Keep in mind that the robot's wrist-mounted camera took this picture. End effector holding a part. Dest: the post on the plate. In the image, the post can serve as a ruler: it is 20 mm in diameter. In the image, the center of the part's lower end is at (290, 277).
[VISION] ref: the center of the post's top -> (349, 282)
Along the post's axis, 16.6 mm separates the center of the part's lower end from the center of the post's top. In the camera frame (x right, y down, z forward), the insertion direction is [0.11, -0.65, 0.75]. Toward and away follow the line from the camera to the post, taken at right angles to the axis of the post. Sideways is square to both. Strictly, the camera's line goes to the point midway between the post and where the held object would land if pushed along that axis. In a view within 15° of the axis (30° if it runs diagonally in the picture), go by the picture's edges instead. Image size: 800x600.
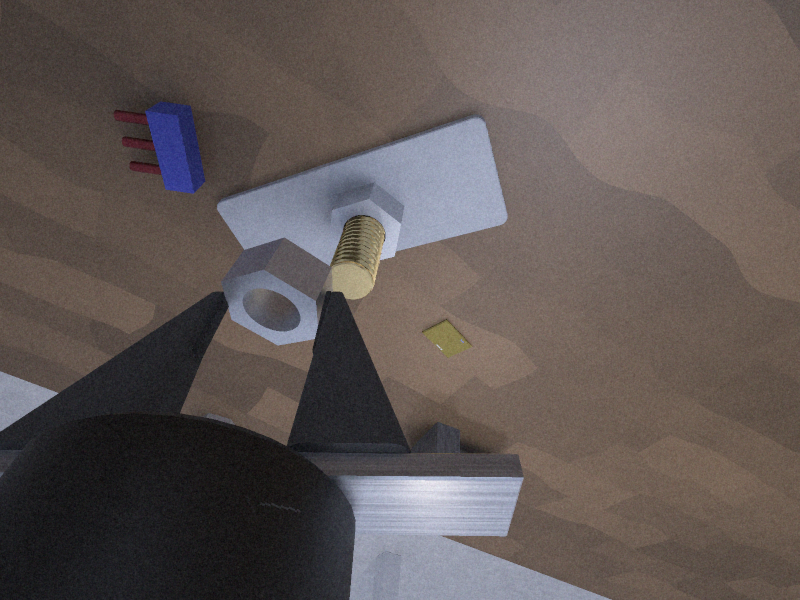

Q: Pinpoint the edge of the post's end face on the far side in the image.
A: (343, 297)
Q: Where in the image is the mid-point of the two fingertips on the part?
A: (278, 295)
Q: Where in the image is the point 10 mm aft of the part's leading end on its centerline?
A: (279, 296)
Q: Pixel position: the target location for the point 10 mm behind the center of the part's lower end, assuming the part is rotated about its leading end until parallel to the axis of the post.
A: (281, 295)
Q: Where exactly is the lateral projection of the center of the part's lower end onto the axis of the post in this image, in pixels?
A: (341, 309)
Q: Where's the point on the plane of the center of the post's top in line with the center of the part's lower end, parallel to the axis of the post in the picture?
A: (302, 251)
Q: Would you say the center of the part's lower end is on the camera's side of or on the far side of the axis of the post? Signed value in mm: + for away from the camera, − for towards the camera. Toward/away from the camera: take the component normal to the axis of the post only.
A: -6.0
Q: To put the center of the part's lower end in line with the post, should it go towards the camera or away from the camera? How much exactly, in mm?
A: 6.0 mm away
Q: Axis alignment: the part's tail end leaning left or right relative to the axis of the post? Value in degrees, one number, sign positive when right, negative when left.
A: -4
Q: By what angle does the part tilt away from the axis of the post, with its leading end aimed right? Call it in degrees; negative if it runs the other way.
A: 4
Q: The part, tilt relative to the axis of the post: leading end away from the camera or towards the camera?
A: Towards
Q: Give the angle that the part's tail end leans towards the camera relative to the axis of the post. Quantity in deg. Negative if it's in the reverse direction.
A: -6
